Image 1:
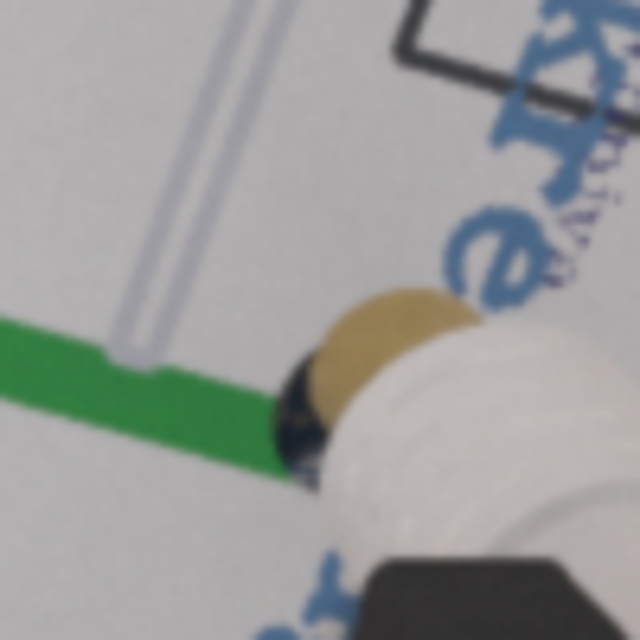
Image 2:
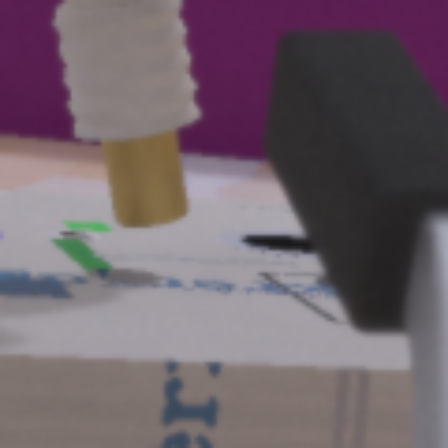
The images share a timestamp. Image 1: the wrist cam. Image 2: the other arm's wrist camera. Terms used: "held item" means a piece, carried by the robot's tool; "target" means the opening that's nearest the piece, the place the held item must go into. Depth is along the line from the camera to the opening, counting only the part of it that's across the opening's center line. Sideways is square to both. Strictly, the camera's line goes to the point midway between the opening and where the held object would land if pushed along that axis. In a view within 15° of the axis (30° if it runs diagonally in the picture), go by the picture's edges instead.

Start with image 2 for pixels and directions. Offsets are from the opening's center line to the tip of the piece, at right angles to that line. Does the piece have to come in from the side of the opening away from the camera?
Yes

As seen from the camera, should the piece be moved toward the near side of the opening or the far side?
near

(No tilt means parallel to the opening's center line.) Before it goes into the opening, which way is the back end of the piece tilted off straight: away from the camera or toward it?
The back end is tilted 7° toward the camera.

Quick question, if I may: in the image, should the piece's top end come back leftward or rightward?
It should come back 13° rightward.

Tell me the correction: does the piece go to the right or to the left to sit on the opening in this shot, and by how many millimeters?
To the left, 2.7 millimeters

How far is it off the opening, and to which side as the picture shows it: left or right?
2.7 mm to the right
